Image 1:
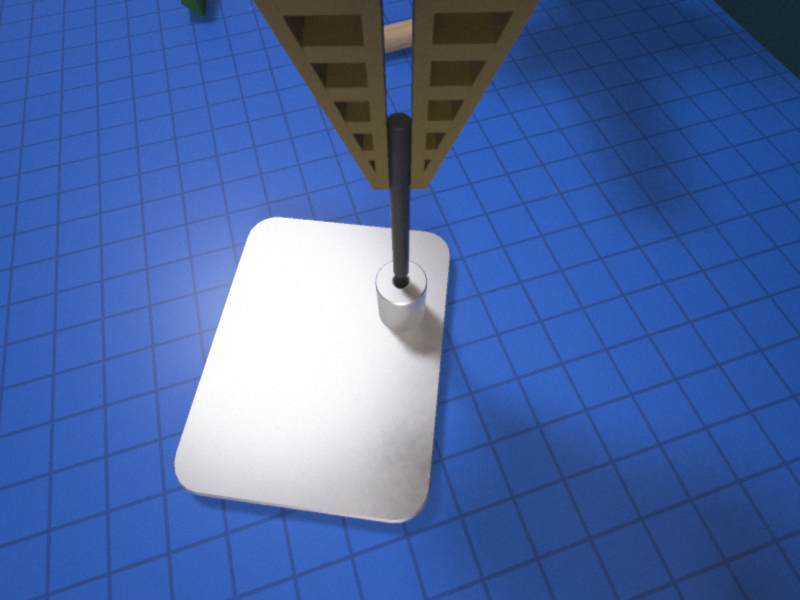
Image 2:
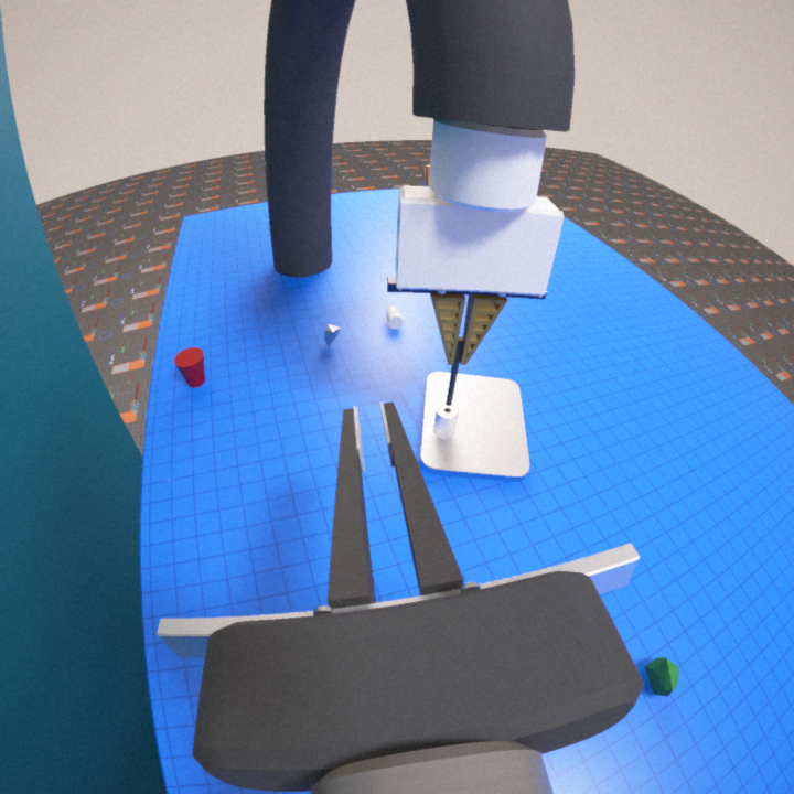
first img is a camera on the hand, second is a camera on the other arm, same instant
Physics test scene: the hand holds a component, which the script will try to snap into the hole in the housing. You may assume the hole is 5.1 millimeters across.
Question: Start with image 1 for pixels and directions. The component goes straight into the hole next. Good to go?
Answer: Yes. It's lined up and straight, so push it straight in.
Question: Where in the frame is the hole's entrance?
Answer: (401, 280)
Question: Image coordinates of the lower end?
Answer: (401, 271)
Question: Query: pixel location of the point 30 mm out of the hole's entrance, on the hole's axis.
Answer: (400, 223)
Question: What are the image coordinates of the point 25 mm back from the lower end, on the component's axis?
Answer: (400, 221)
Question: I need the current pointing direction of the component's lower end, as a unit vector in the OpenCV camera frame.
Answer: [0.01, 0.45, 0.89]
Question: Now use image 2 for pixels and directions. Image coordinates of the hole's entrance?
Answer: (447, 410)
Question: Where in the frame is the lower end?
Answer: (448, 404)
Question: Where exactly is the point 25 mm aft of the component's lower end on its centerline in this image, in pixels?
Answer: (453, 377)
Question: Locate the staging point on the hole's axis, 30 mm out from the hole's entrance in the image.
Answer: (453, 378)
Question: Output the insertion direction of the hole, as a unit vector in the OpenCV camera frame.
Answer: [-0.03, 0.72, 0.69]
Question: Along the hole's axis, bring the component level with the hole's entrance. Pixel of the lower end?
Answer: (447, 410)
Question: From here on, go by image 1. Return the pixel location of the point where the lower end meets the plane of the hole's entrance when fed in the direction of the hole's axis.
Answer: (401, 281)
